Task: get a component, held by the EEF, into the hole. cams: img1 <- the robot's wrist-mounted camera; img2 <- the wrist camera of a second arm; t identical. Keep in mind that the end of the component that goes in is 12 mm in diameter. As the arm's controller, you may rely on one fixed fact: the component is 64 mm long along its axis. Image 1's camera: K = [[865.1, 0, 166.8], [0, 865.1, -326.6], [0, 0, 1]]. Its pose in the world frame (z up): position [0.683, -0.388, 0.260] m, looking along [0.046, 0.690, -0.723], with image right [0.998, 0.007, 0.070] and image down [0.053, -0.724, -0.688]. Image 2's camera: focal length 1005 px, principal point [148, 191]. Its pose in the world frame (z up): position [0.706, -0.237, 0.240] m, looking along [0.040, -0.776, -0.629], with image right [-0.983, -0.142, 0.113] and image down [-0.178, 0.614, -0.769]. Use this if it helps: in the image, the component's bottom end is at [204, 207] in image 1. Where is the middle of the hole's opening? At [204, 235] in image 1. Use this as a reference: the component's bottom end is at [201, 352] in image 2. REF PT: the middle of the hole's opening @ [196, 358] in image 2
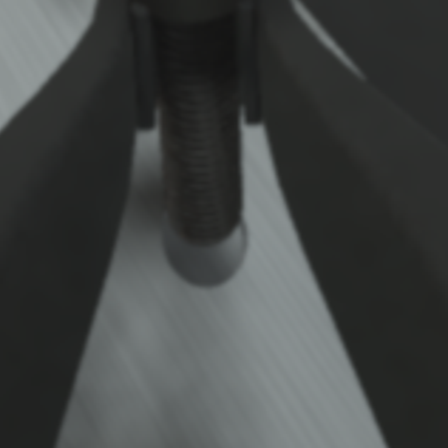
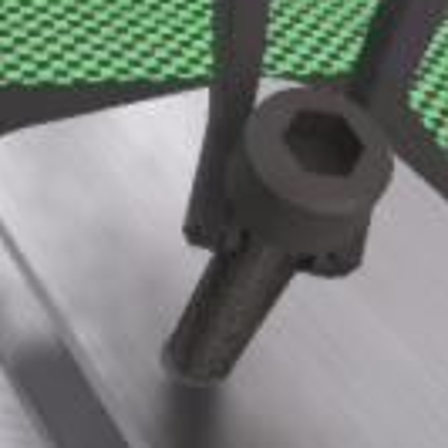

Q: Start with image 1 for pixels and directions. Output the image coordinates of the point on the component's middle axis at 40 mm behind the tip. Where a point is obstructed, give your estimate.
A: [194, 29]

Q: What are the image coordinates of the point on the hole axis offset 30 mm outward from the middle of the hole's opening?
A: [228, 183]

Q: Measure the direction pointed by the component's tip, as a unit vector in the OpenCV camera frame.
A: [0.05, 0.87, 0.49]

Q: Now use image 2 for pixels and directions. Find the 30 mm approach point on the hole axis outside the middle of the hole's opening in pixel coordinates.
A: [223, 232]

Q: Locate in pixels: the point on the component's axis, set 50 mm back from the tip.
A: [288, 202]

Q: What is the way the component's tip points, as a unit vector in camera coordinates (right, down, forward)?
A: [-0.18, 0.53, 0.83]

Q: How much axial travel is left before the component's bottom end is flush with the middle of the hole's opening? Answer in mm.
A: 4.6 mm

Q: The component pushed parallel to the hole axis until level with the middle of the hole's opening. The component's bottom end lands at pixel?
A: [197, 370]

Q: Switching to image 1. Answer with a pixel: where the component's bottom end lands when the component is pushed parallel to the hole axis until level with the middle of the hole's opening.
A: [201, 214]

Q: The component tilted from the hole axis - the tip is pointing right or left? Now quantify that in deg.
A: right, 7°

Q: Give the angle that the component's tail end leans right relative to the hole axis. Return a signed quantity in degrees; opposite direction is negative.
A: -7

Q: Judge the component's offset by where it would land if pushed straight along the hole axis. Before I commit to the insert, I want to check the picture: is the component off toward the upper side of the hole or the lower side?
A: It's off toward the upper side in the picture.

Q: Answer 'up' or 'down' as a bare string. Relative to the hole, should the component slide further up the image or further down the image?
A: down

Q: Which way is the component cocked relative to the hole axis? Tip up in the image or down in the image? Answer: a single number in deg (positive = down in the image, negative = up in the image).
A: +17

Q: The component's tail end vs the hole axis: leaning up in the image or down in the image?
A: up

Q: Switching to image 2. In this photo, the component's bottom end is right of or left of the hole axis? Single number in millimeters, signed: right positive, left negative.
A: +0.6
